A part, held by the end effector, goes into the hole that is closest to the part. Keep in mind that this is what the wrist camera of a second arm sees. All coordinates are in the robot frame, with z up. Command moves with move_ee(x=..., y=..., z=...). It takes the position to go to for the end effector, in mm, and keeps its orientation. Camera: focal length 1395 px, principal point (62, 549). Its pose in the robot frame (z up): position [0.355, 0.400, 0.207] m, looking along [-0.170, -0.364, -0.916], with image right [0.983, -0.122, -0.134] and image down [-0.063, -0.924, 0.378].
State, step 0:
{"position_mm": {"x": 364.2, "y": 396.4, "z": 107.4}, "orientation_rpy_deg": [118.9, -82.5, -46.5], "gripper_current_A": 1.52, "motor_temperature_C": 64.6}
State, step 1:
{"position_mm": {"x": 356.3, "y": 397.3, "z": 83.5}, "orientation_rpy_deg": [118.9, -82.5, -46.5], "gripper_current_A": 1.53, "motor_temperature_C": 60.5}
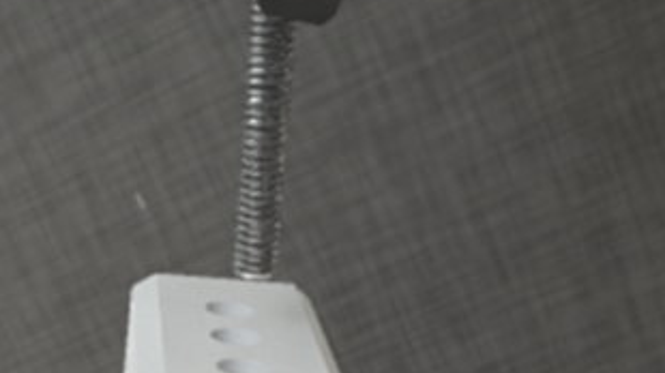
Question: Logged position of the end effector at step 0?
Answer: {"x": 364.2, "y": 396.4, "z": 107.4}
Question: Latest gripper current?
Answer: 1.53 A
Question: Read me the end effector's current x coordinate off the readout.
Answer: 356.3 mm
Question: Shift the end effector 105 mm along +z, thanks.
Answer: move_ee(x=356.3, y=397.3, z=188.5)
